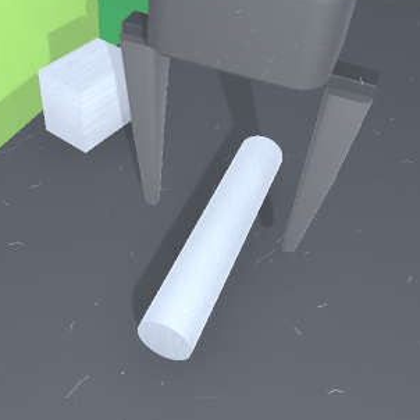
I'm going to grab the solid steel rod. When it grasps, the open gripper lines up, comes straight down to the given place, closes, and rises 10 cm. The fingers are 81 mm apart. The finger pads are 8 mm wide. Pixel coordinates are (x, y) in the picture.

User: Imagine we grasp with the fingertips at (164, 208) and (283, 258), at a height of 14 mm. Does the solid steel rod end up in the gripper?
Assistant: Yes.
